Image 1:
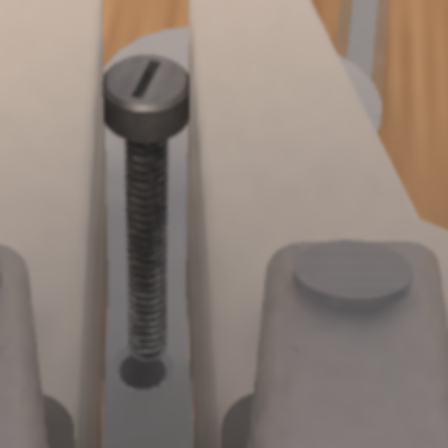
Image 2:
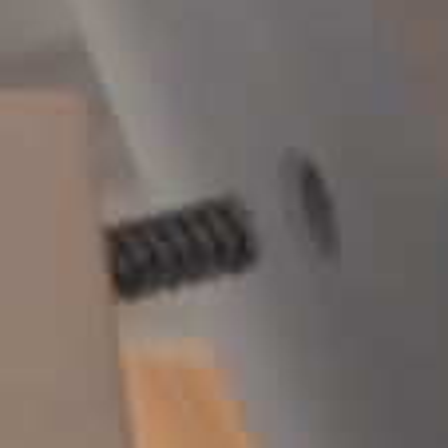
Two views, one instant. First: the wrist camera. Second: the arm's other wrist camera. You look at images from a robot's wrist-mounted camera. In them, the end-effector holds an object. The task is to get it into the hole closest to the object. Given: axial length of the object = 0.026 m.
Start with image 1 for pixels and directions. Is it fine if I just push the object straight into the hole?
Yes. It's lined up and straight, so push it straight in.
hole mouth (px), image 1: [142, 366]
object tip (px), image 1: [147, 347]
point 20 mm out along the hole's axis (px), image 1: [140, 175]
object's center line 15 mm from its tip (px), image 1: [146, 204]
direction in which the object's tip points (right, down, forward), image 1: [0.01, 0.72, 0.69]
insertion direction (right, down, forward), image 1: [0.01, 0.72, 0.69]
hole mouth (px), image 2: [308, 212]
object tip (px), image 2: [243, 231]
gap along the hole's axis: 3 mm
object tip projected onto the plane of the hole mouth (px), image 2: [315, 213]
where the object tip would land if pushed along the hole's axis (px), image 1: [147, 370]
